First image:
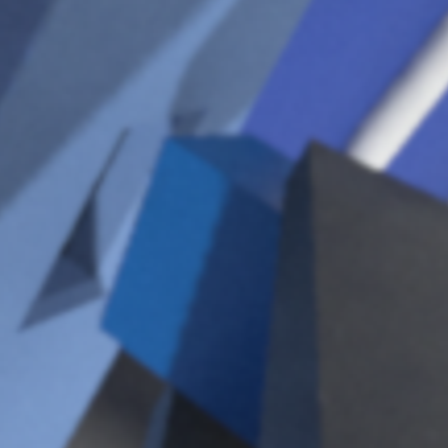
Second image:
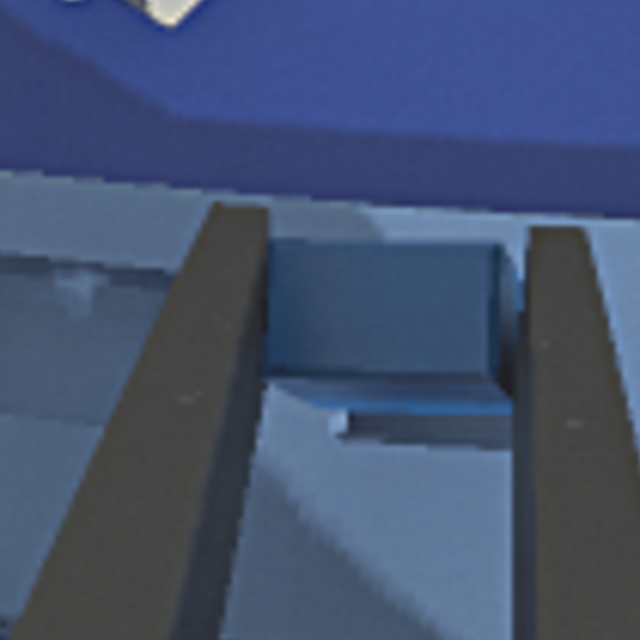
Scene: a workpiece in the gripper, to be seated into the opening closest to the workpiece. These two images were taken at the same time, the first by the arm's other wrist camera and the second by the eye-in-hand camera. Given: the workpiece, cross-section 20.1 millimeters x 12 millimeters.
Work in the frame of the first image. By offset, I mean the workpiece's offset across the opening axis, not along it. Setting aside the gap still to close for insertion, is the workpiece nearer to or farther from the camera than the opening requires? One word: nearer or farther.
nearer

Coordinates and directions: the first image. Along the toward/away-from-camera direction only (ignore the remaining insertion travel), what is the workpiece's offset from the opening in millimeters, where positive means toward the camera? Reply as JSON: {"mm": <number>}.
{"mm": 1.4}

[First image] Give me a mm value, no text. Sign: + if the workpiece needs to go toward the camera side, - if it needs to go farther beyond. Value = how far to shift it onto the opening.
-1.4

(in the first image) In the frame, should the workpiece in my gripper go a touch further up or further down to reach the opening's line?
down

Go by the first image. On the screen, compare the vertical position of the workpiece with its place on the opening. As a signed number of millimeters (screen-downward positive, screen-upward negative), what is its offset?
-2.7 mm

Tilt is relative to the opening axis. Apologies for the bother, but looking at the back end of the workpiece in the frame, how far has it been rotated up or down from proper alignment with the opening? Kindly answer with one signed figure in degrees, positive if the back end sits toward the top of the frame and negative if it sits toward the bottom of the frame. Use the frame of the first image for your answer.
+2.4°

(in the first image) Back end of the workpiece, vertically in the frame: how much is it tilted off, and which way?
2.4°, up

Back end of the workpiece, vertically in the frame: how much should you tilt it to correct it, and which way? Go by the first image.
2.4°, down

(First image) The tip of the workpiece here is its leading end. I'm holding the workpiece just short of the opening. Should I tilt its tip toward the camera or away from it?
Toward the camera.

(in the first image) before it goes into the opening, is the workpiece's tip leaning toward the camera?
no
